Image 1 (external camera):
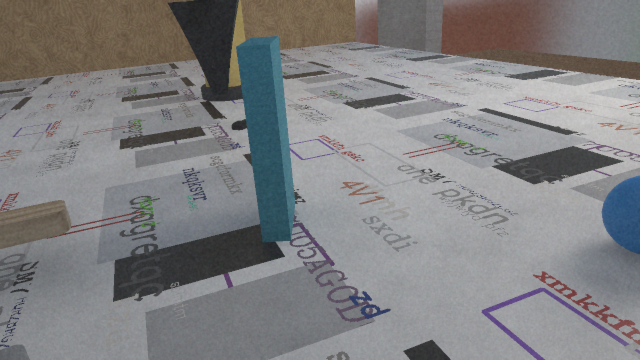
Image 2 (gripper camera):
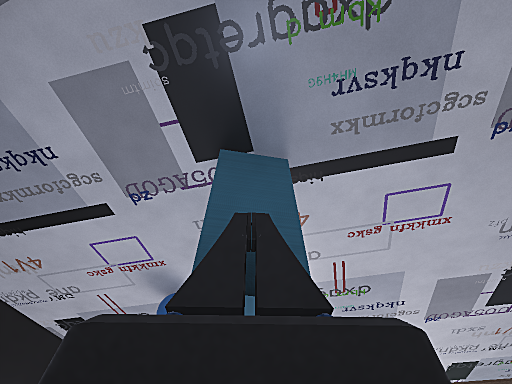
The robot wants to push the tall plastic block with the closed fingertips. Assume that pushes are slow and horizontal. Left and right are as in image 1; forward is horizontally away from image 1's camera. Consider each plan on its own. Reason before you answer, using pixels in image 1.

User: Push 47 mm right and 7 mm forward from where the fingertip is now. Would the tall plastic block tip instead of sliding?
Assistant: Center of mass: (270, 138)
Path: (221, 92) to (299, 85)
The push is 91 mm up, and the edge of the base is 9 mm past the center of mass.
Tipping takes table friction over about 0.1, and most tables have more.
Answer: Yes.

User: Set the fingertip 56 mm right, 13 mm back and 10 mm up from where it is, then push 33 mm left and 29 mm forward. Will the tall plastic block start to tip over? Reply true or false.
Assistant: Center of mass: (270, 138)
Path: (312, 72) to (261, 68)
The push is 101 mm up, and the edge of the base is 10 mm past the center of mass.
Tipping takes table friction over about 0.1, and most tables have more.
Answer: true
